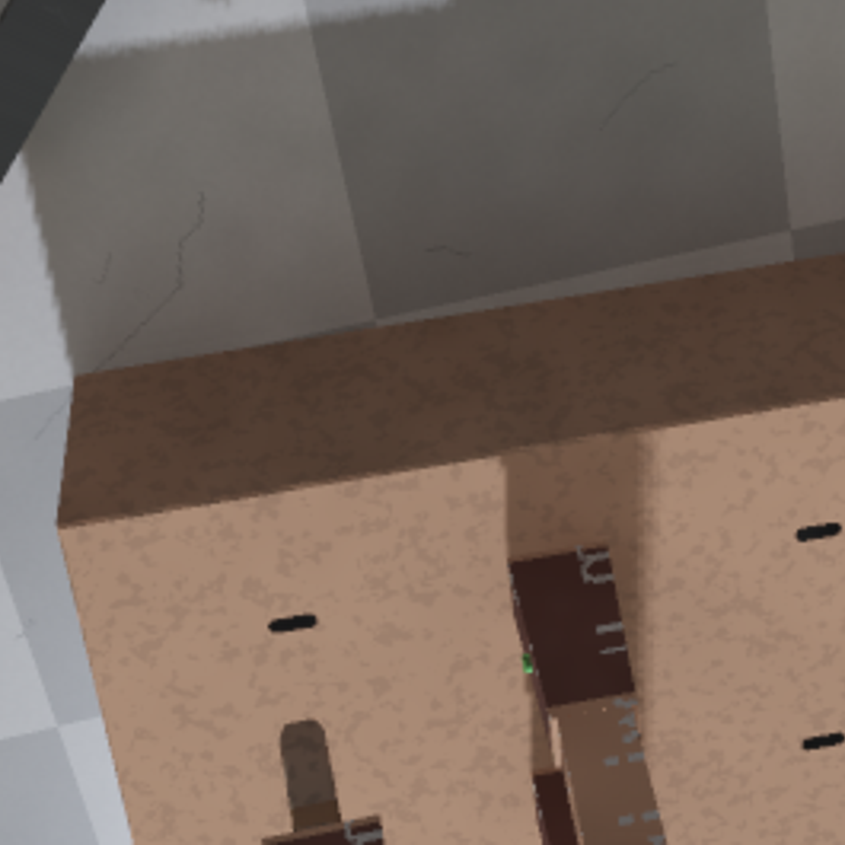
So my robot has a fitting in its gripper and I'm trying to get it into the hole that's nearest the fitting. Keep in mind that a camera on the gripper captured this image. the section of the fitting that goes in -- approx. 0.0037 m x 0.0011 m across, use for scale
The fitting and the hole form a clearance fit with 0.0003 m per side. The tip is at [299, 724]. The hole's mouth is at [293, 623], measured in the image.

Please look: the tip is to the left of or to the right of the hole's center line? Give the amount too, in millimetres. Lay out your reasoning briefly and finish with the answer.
Tip at [299, 724], hole at [293, 623]
Gap along the axis ≈ 11.0 mm
Pushed straight in, it lands at [295, 623]
Its miss has a component of 2.2 px to the right
Scale that way ≈ 11.69 px/mm
Offset = 2.2 / 11.69 = 0.2 mm
=> 0.2 mm right

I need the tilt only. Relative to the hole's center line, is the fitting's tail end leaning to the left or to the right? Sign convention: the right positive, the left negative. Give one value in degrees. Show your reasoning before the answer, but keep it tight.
Tip at [299, 724]
10 mm back along its center line: [317, 825]
If it were straight, that would be at [304, 828]
The difference has a component of 12.9 px to the right
At about 13.32 px/mm, that's 12.9 / 13.32 = 1.0 mm
Its tail end leans asin(1.0 / 10) = 6° that way, so its tip points to the left
=> 6

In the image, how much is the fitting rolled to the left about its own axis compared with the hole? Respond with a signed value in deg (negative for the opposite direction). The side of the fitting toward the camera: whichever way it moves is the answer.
-5
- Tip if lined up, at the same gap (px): [297, 724]
